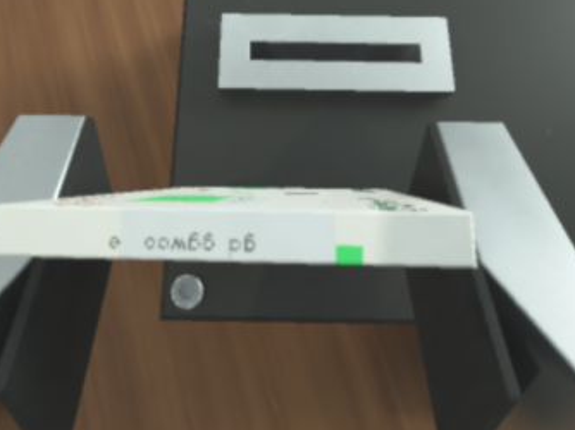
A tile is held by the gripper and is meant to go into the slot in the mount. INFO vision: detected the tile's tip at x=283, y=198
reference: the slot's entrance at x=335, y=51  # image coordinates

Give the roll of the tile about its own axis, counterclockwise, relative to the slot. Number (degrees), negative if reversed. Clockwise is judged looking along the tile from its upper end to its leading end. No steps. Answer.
0
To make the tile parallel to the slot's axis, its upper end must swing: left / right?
right
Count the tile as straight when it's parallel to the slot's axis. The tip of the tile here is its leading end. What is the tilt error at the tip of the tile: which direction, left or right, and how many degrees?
Right, 7°
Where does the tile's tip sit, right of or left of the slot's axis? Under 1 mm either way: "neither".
left
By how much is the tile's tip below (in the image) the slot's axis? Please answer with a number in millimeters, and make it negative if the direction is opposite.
32.7
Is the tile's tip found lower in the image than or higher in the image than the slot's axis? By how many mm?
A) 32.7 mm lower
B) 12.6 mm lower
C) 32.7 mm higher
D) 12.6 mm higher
A
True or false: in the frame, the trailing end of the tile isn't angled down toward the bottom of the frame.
False
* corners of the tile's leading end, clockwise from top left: x=186, y=187, x=384, y=189, x=385, y=211, x=186, y=207
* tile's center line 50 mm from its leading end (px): x=249, y=218
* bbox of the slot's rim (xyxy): [249, 41, 421, 62]
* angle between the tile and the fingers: 53 deg
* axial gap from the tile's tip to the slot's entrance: 6.9 mm
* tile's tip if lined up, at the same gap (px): x=339, y=40
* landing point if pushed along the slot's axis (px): x=282, y=202
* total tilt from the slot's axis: 10 deg
